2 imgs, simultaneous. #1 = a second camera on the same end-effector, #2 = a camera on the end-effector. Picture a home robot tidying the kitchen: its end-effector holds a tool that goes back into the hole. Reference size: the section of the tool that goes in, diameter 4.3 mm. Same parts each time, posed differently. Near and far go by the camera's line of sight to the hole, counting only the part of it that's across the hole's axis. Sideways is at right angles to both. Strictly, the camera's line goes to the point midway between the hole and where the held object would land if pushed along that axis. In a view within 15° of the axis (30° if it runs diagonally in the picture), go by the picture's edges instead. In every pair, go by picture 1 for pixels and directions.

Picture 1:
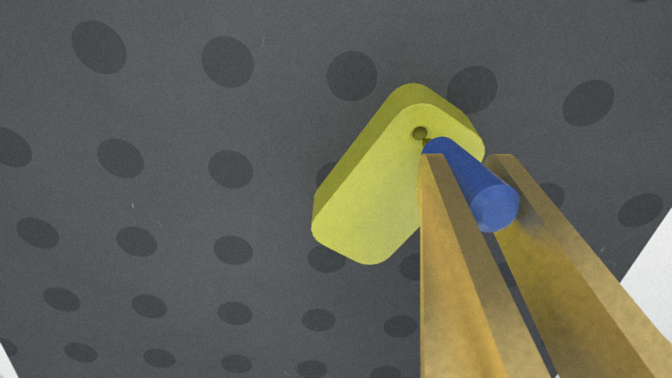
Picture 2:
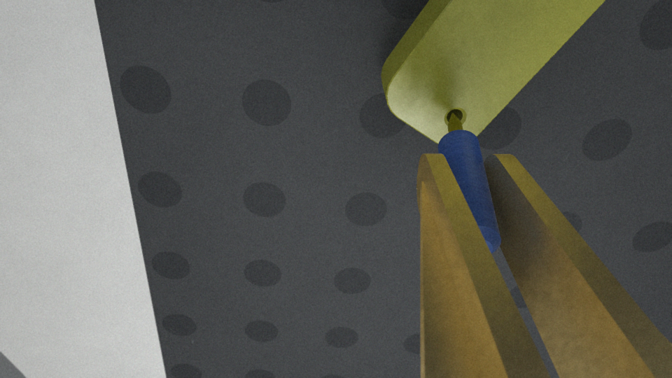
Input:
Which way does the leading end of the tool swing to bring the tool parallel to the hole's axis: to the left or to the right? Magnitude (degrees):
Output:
10° right
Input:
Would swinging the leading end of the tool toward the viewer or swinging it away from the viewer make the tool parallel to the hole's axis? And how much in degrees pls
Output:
7° toward
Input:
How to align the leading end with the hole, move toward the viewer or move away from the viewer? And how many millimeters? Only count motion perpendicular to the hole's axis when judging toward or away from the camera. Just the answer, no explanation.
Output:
1.7 mm toward
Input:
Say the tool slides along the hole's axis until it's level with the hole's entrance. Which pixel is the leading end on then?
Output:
(423, 138)

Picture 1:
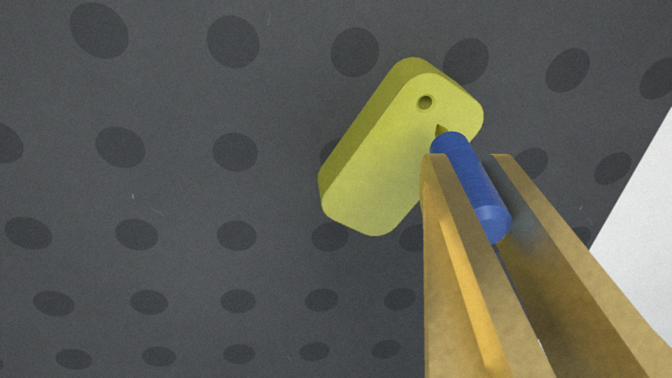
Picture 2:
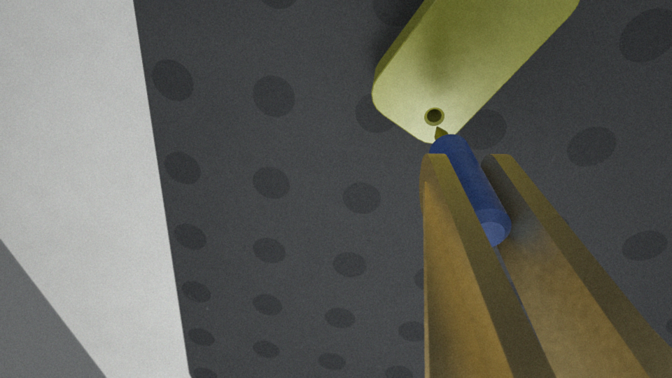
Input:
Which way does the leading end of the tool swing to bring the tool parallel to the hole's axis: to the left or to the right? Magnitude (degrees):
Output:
7° left
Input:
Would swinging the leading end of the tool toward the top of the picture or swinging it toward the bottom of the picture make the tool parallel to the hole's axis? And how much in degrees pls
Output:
0°
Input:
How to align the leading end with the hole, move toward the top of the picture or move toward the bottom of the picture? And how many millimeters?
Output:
2.0 mm up
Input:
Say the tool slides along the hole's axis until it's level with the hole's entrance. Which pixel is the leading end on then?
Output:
(425, 109)

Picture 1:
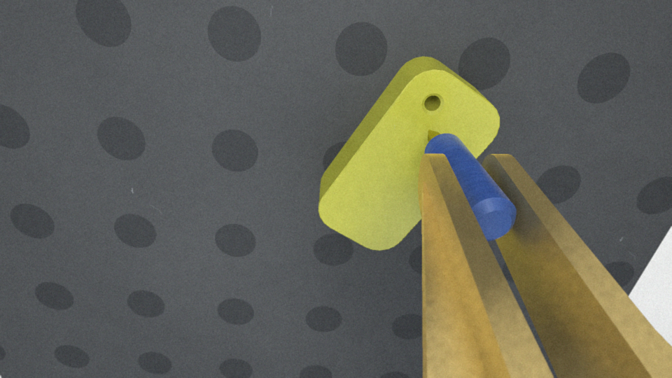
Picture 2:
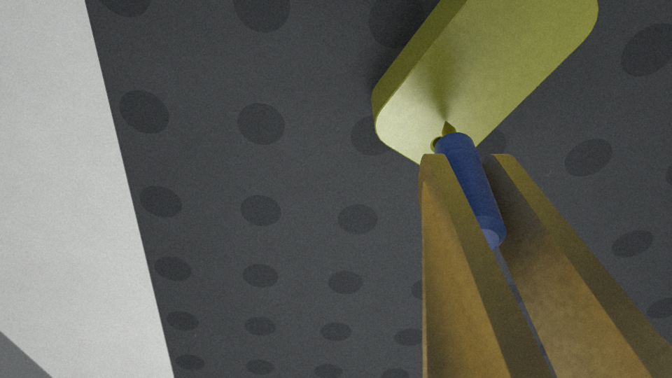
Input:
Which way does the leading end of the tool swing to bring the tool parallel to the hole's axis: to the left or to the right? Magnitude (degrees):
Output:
3° right
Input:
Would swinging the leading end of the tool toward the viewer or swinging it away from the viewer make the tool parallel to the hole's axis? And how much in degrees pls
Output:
2° away
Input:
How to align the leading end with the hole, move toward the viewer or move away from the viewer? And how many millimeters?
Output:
7.1 mm toward
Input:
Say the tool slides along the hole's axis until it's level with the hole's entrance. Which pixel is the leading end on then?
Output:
(429, 130)

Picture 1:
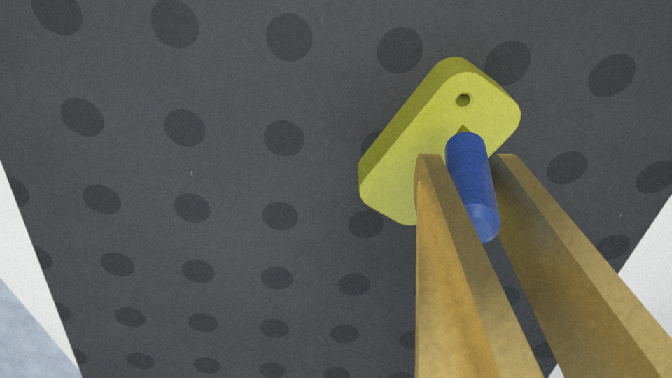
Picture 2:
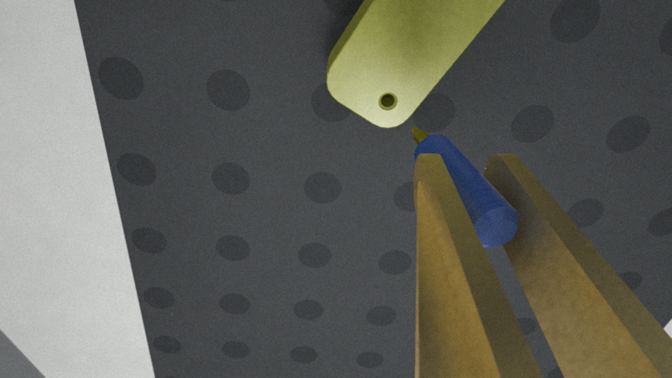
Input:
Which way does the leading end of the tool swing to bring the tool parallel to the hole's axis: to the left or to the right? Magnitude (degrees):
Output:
11° left
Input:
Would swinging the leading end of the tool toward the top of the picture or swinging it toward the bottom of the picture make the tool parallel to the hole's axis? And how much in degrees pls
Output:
0°
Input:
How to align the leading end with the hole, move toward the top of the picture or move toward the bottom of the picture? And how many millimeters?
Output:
0.4 mm down
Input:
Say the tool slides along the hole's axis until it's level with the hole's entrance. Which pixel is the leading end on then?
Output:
(447, 100)
